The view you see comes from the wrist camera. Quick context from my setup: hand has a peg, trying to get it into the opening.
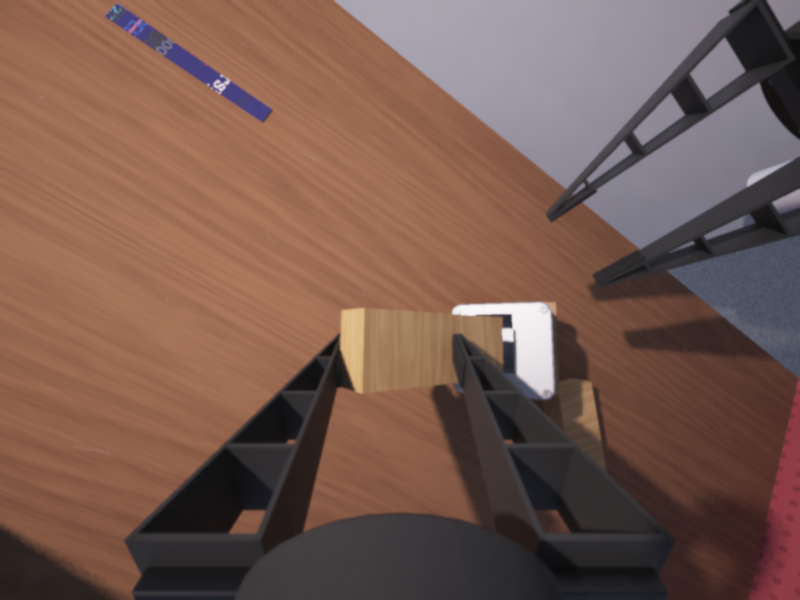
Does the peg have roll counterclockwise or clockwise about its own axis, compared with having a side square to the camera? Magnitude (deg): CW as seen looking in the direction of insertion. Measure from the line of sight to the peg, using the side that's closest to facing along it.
Clockwise, 3°
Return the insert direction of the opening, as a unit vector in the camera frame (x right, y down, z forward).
[0.42, 0.08, 0.90]
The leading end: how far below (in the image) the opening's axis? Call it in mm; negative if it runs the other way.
+1.7
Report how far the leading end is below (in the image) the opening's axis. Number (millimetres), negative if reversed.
+1.7
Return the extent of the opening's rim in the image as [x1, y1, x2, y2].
[475, 313, 514, 373]
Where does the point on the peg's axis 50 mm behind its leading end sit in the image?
(438, 347)
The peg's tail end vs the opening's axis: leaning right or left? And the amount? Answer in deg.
Left, 28°
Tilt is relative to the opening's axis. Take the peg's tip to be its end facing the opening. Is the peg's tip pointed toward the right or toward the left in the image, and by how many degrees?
Toward the right, 28°
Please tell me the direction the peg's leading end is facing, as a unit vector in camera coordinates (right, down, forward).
[0.80, 0.07, 0.60]
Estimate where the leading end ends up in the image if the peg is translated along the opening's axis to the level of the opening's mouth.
(494, 345)
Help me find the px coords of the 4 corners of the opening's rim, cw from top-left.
(475, 314), (512, 313), (514, 373), (476, 371)
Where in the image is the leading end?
(488, 346)
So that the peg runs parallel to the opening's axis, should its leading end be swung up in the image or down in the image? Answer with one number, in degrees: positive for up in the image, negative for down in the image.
+1
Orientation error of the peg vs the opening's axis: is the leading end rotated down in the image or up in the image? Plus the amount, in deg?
Down, 1°
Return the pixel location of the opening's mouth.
(494, 342)
